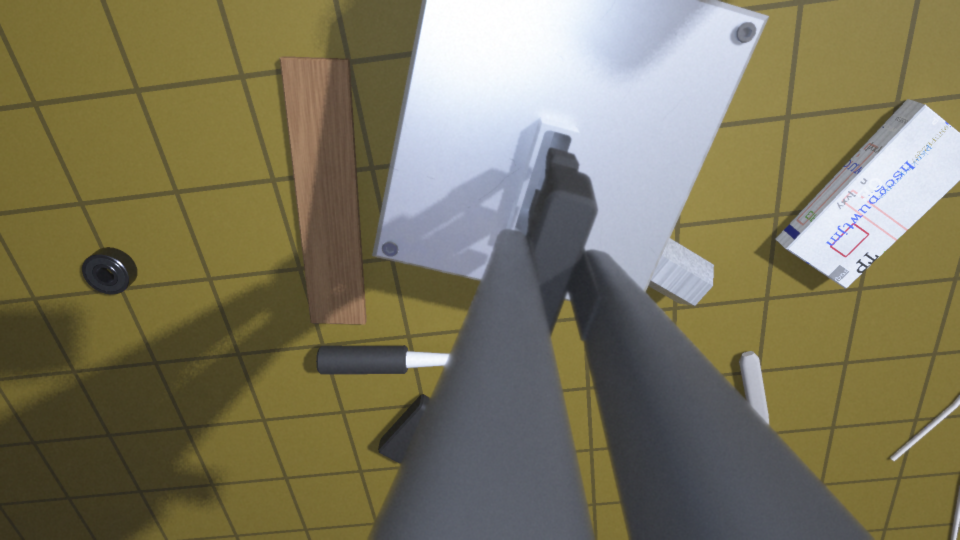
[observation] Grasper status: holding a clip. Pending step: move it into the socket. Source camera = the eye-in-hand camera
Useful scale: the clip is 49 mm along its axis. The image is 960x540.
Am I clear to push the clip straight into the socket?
No. Tilt the clip's tail end 5 degrees right and 3 degrees away from the camera, pivoting on its leading end. Then push it straight in.
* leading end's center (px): (545, 203)
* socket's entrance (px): (540, 189)
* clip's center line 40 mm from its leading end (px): (545, 262)
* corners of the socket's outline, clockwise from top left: (545, 129), (573, 136), (536, 244), (511, 238)
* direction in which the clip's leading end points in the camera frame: [0.09, -0.44, 0.90]
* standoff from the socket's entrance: 1.22 cm
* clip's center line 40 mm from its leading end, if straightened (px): (562, 267)
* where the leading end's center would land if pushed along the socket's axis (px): (541, 188)
